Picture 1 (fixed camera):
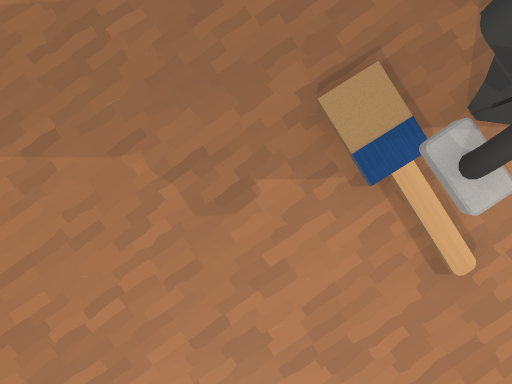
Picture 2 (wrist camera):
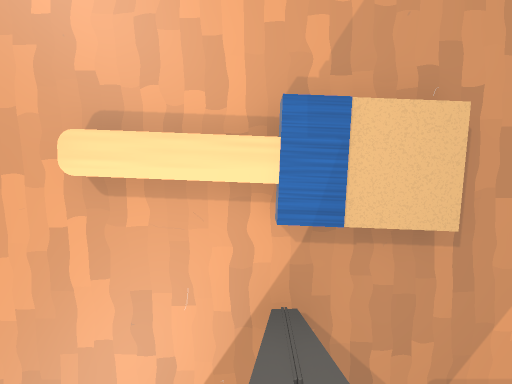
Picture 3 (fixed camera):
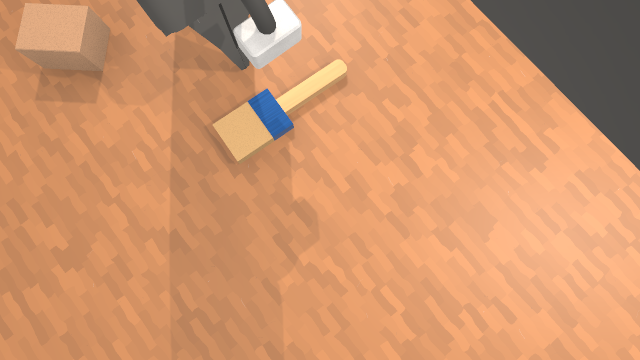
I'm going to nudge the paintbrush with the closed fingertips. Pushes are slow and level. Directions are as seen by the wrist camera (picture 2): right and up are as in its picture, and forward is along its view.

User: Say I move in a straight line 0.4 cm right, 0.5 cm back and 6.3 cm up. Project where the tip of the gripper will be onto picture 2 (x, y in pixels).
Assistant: (295, 172)

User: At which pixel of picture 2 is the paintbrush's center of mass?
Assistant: (297, 161)

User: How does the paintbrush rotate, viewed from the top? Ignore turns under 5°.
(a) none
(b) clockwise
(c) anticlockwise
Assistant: a
